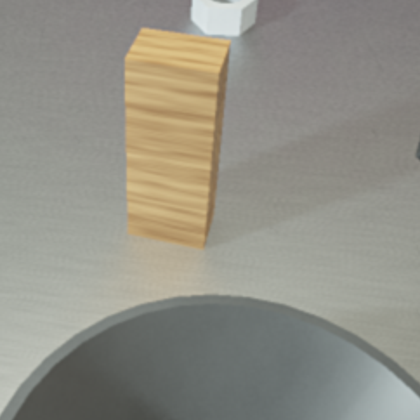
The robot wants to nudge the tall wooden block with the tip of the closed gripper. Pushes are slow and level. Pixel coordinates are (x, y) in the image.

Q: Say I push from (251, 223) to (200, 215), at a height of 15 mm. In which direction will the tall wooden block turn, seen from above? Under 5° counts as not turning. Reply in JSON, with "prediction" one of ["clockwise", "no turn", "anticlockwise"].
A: {"prediction": "clockwise"}
